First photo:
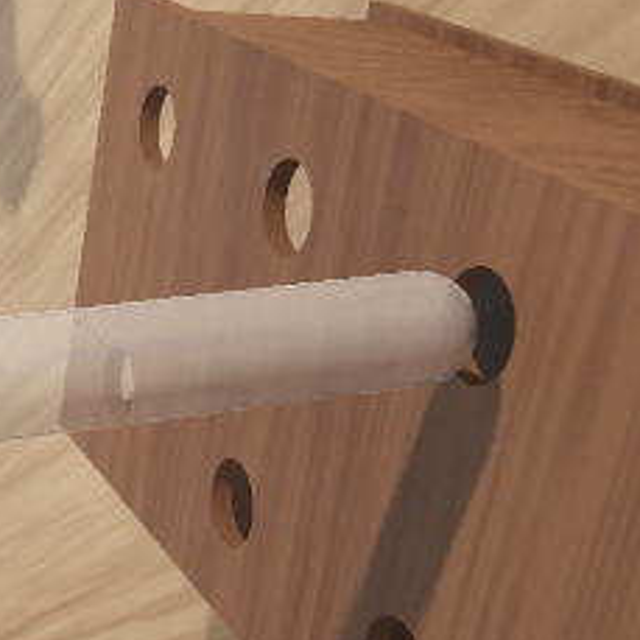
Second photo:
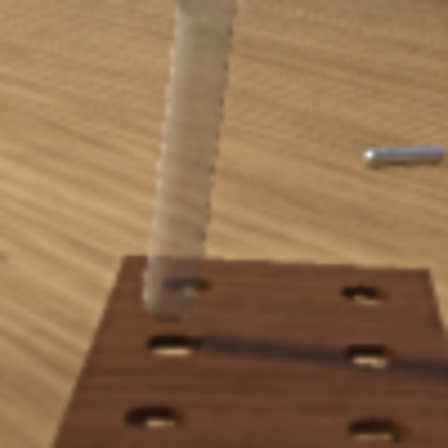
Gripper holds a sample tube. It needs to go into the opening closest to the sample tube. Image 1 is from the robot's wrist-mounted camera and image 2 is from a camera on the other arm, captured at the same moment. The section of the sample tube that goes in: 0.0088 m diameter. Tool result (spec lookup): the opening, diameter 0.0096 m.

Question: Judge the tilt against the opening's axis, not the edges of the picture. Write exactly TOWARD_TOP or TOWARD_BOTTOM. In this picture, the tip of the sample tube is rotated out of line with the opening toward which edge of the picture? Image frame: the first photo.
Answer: TOWARD_TOP

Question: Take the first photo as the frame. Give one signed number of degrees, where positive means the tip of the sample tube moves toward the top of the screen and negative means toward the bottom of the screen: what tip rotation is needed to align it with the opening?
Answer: -5

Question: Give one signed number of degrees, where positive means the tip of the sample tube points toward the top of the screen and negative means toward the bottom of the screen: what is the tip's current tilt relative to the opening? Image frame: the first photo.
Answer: 5

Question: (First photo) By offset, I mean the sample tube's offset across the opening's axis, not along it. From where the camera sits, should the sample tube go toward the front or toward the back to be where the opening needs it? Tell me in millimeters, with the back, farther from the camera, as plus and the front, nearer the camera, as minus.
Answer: +3.0 mm

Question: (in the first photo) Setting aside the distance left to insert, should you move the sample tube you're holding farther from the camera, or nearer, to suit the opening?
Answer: Farther

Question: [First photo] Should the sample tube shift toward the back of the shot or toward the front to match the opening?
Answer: Toward the back

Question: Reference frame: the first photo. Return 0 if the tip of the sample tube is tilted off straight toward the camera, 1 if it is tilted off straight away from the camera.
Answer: 0

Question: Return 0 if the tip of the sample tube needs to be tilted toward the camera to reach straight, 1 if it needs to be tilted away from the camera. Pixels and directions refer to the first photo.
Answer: 1

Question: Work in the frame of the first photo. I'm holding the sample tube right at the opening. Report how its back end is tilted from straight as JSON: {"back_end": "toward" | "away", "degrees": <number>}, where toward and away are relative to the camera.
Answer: {"back_end": "away", "degrees": 3}
